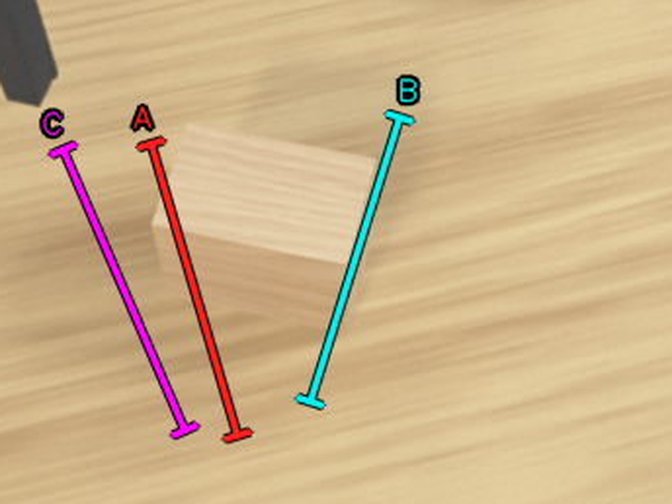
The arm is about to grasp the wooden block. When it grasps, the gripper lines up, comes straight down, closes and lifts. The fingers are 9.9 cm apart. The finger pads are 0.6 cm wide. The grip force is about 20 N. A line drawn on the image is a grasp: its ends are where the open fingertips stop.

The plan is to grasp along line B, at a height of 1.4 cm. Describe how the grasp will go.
It's held firmly, and lifts cleanly.
